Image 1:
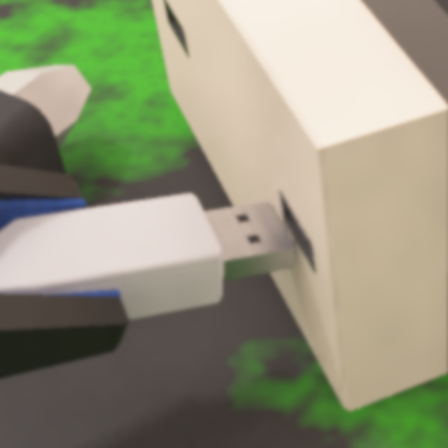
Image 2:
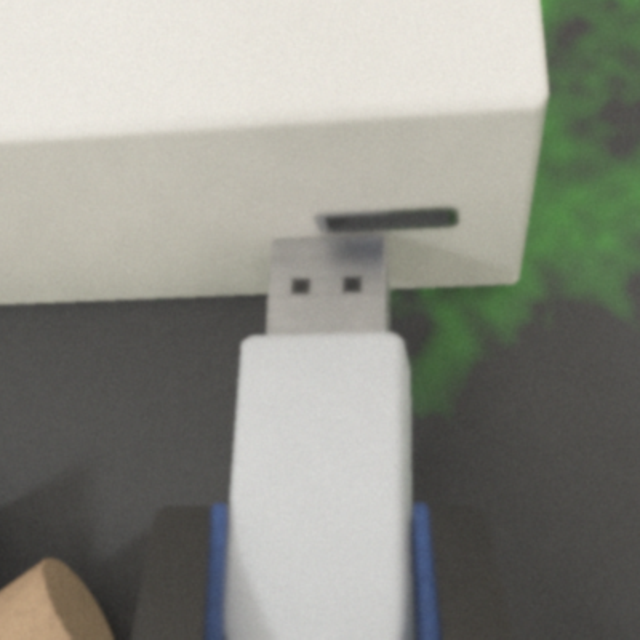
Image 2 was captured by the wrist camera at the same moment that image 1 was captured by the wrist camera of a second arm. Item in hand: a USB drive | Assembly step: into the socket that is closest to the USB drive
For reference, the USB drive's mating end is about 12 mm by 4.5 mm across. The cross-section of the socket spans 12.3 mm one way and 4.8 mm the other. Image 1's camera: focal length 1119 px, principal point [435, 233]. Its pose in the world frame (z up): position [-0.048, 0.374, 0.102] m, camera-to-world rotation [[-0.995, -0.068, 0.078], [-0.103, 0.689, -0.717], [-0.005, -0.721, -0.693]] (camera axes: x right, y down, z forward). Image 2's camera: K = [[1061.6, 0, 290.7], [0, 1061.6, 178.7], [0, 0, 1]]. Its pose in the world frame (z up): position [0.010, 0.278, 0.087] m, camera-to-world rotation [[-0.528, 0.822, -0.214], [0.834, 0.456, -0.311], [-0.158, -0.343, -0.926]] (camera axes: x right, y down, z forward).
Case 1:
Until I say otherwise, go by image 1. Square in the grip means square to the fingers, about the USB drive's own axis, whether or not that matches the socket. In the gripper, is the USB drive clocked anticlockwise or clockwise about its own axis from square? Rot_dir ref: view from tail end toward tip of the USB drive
Anticlockwise
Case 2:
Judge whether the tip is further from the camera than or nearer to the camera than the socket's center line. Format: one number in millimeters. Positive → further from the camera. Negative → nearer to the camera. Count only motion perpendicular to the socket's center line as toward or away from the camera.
8.6
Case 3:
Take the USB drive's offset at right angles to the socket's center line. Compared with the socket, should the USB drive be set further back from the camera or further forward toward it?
Further forward
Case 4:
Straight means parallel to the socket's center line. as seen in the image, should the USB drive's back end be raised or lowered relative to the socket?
it should be lowered.
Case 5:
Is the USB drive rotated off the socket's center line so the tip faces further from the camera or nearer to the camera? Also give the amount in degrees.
6.7° further
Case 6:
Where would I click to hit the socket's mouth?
[297, 230]
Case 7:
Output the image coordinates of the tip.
[282, 234]
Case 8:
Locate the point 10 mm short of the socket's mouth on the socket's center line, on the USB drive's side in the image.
[234, 251]
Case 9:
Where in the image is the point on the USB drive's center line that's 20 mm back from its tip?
[155, 255]
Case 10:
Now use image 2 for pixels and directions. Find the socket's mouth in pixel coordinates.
[386, 220]
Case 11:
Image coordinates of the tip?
[331, 245]
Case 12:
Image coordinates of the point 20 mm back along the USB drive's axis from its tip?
[325, 430]
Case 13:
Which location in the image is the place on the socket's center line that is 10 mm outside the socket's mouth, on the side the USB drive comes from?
[390, 318]
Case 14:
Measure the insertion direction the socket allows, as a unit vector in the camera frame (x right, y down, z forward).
[0.00, -0.94, 0.35]
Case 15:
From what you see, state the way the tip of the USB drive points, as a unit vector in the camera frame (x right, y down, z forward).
[0.05, -0.86, 0.51]
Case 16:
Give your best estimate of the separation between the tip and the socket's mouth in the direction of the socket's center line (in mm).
0.6
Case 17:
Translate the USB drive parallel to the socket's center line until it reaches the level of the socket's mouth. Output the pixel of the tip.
[331, 240]
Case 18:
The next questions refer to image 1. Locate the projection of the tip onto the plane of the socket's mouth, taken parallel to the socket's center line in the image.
[285, 232]
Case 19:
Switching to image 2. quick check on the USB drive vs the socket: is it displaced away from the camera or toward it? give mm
away from the camera, 6.4 mm
